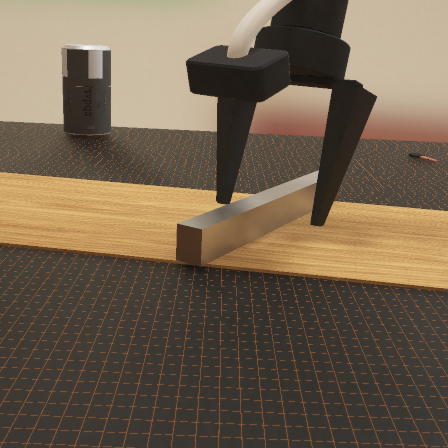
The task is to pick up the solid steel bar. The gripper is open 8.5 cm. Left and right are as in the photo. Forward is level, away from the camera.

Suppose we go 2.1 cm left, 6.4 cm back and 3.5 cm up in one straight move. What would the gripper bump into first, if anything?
Nothing
